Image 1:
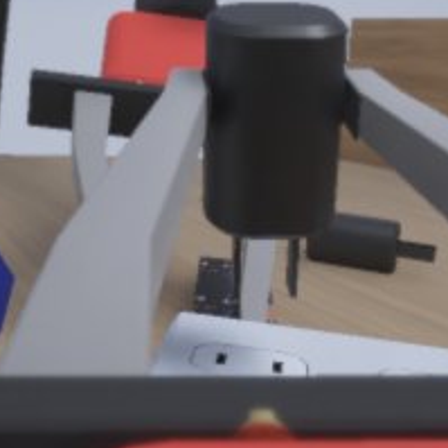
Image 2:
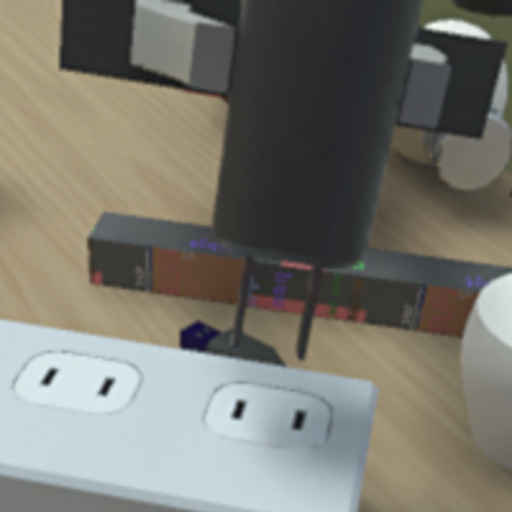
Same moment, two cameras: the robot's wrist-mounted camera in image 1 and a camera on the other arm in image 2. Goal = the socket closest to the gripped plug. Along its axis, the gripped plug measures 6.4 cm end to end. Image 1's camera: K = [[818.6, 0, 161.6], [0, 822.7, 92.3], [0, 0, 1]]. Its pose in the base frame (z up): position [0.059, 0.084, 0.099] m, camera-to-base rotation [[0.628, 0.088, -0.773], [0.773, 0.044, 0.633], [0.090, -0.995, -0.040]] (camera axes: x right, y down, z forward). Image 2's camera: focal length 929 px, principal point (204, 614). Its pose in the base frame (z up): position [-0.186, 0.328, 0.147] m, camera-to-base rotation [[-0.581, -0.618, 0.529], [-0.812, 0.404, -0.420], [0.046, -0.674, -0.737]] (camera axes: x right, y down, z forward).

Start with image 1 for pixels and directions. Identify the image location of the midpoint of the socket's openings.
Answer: (249, 362)

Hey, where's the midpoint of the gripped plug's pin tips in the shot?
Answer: (263, 291)

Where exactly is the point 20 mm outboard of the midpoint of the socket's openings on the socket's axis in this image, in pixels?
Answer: (257, 274)

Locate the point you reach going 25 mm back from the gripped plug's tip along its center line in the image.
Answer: (267, 189)

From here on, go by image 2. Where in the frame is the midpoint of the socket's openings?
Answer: (268, 414)

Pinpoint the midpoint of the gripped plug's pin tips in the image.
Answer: (267, 351)

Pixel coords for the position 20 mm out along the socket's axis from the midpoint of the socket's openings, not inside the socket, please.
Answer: (279, 328)

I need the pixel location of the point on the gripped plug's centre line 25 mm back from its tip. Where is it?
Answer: (292, 214)

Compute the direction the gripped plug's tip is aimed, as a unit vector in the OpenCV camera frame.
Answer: [-0.14, 0.83, 0.53]

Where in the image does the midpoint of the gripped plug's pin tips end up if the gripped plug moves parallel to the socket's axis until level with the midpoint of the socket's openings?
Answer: (260, 419)

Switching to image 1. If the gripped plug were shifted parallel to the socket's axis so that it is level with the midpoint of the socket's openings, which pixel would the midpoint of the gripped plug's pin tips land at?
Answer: (256, 360)

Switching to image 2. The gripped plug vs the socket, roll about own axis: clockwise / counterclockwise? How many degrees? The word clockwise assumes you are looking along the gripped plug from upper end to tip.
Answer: 11° counterclockwise

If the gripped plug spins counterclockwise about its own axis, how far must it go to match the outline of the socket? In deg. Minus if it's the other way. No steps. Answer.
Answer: -11

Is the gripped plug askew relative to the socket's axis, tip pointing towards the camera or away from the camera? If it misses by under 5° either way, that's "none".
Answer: Towards

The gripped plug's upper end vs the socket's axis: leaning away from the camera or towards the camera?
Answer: Away

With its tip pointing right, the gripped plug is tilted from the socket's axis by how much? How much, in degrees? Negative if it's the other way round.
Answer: -4

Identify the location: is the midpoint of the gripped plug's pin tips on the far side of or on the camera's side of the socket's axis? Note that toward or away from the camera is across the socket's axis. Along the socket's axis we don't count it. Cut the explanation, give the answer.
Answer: Camera's side

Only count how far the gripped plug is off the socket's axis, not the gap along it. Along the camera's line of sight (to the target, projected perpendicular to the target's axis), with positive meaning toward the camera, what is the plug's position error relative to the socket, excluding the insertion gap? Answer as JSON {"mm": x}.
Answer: {"mm": 2}

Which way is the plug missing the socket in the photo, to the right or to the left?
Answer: It's missing it to the left.

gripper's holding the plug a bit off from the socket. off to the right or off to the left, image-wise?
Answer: to the left
